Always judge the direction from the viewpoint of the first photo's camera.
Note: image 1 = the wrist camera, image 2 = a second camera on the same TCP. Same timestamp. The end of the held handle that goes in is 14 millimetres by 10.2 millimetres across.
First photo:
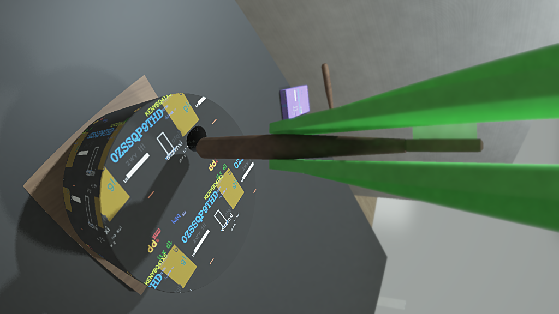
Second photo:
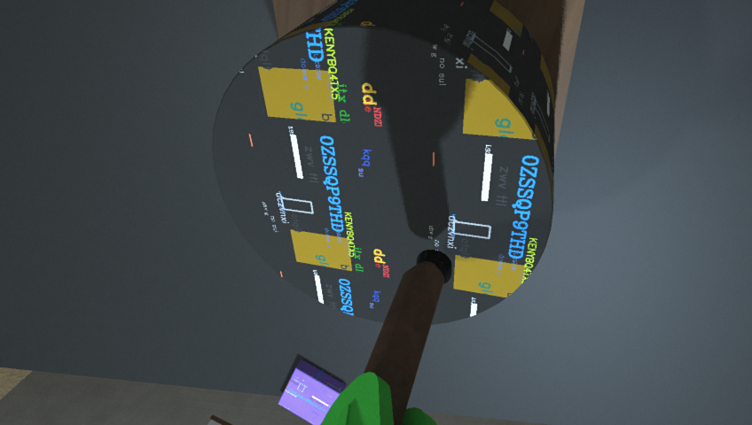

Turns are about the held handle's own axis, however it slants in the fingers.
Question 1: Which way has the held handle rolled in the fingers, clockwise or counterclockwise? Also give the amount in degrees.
0°
